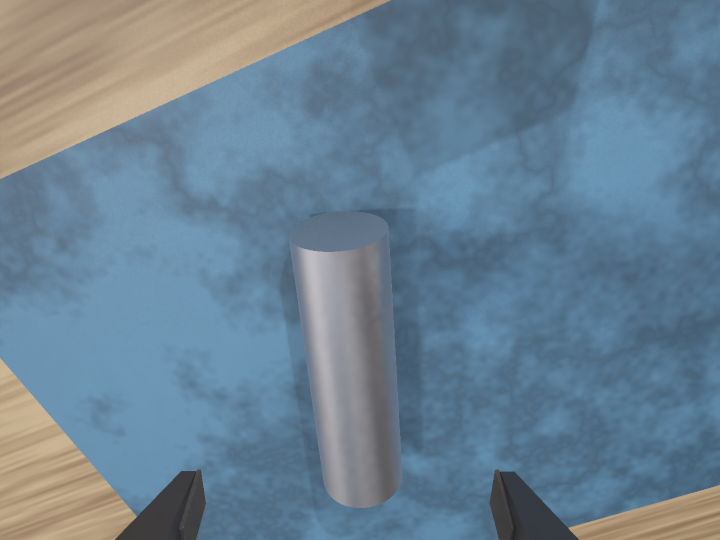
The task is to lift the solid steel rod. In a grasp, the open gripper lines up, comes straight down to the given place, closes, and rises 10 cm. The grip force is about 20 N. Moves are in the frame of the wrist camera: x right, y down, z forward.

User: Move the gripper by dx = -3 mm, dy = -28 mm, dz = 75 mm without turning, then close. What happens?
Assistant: The fingers miss it, and close on air.

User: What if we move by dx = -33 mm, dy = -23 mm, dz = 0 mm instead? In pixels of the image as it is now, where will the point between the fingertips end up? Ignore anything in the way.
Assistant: (208, 386)

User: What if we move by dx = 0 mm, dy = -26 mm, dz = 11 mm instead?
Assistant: (349, 369)

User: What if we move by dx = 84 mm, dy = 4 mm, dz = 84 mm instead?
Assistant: (572, 414)

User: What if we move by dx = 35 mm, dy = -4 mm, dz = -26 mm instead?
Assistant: (530, 514)
